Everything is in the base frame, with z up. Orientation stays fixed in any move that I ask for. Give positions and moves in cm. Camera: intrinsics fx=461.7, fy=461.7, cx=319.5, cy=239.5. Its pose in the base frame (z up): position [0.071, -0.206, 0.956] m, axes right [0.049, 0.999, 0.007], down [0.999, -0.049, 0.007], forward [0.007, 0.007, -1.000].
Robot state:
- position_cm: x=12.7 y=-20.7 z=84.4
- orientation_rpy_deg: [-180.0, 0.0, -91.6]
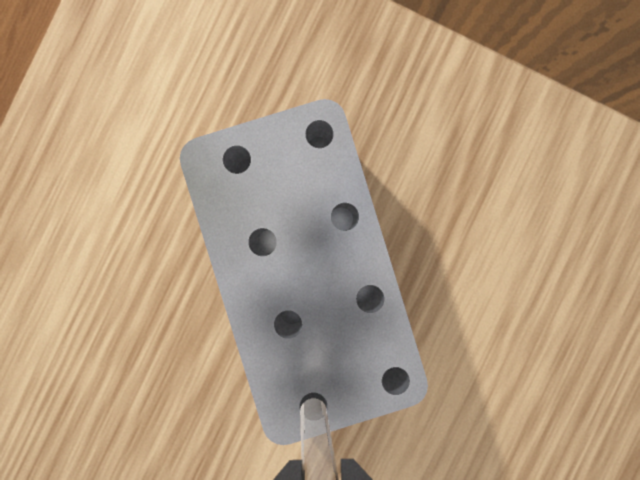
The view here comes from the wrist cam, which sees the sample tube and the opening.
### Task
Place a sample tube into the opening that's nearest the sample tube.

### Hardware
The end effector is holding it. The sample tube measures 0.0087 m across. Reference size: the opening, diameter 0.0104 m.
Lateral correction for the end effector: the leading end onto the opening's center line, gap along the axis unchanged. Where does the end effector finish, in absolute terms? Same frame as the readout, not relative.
x=13.2 y=-20.7 z=84.4
